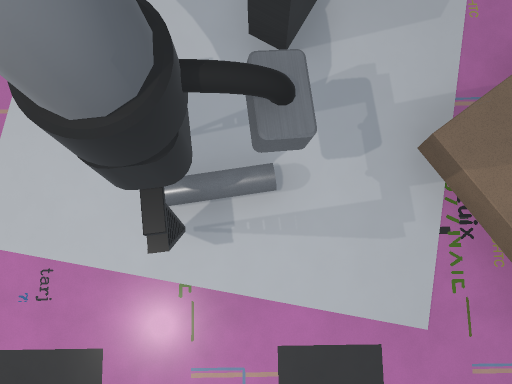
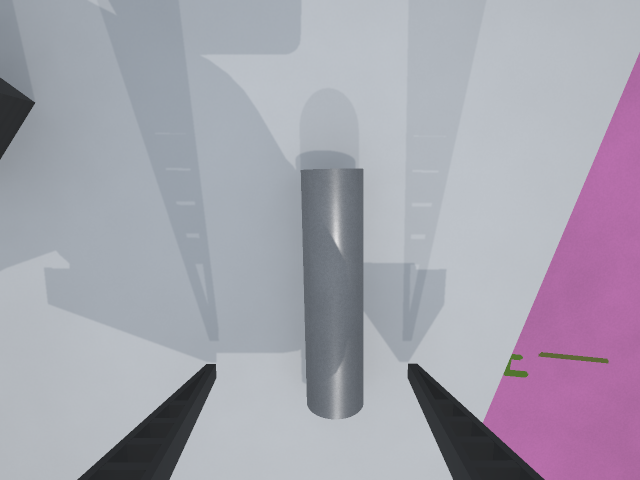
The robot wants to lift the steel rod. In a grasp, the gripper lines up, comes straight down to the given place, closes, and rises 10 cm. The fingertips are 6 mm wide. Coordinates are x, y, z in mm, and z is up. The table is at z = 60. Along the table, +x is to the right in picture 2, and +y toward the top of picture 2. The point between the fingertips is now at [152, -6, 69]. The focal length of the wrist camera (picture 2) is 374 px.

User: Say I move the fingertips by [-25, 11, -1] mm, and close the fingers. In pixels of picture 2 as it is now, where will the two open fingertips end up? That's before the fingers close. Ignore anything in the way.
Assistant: [148, 342] and [342, 342]

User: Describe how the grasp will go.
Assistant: A finger hits the steel rod on the way in.
